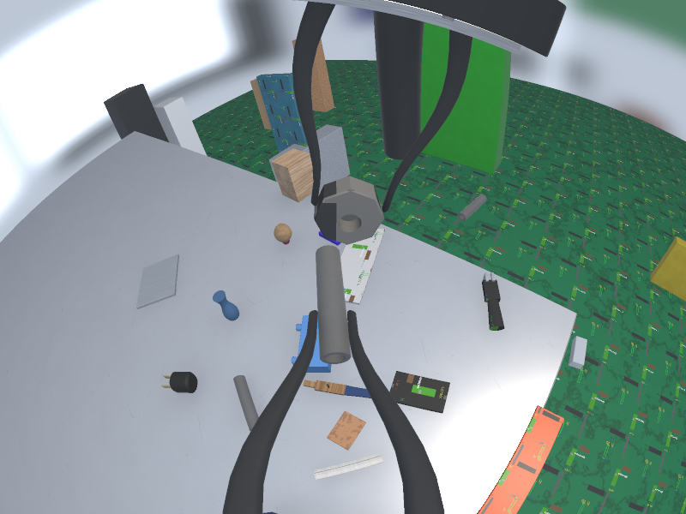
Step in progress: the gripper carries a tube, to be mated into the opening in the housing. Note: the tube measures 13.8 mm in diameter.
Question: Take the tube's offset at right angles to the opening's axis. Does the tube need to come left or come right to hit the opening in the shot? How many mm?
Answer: Right, 14.1 mm
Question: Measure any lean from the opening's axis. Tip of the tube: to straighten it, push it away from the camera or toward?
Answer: Away
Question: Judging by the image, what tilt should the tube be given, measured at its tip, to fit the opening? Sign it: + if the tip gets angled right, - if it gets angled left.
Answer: 2.2°
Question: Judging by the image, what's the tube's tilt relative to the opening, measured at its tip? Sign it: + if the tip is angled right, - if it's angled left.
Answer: -2.2°
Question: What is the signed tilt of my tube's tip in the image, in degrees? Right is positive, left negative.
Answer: -2.2°
